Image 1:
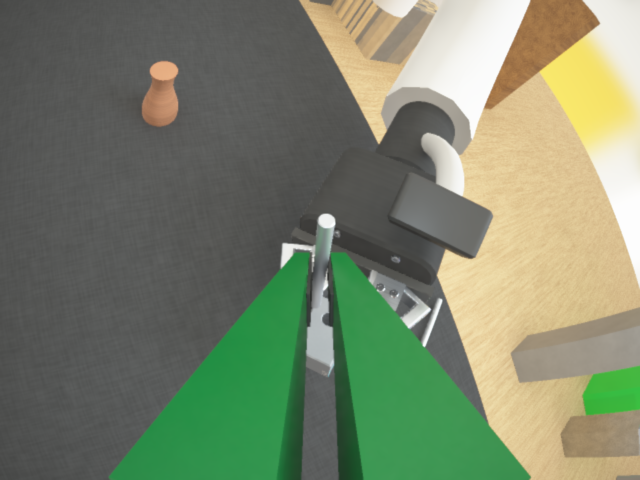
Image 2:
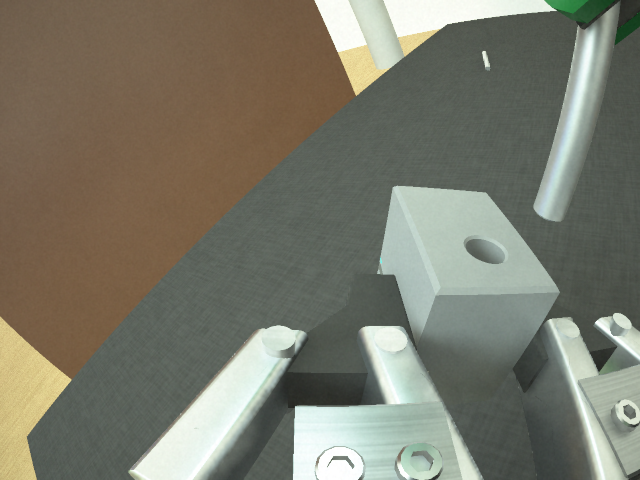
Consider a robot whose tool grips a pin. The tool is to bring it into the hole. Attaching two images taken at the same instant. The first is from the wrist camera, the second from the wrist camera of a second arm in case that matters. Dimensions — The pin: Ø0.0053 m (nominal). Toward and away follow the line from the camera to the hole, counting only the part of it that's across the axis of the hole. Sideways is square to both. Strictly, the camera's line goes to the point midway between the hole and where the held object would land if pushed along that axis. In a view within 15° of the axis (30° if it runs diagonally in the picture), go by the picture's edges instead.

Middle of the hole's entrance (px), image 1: [328, 318]
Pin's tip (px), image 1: [315, 303]
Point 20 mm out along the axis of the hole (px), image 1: [330, 303]
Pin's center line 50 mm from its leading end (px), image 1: [322, 248]
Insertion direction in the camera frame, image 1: [-0.02, 0.54, 0.84]
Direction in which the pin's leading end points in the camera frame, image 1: [-0.06, 0.54, 0.84]
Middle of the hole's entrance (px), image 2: [486, 248]
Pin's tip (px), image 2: [548, 213]
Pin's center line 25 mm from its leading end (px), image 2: [593, 51]
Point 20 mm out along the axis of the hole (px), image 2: [524, 126]
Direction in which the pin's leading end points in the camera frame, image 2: [-0.02, 0.81, 0.59]
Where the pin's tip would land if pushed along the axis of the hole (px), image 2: [530, 255]
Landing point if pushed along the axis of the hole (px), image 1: [315, 309]
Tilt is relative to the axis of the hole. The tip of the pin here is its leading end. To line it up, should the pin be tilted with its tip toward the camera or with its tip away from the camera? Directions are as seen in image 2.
Tilt it 2° with its tip toward the camera.
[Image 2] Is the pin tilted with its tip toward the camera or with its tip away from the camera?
It's tilted 2° with its tip away from the camera.
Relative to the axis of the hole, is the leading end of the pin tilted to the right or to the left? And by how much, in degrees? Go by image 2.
Right, 1°
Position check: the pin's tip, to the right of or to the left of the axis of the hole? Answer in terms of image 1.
Left
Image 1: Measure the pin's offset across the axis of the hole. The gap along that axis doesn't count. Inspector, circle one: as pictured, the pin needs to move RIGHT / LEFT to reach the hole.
Right
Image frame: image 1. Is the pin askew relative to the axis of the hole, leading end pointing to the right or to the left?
Left
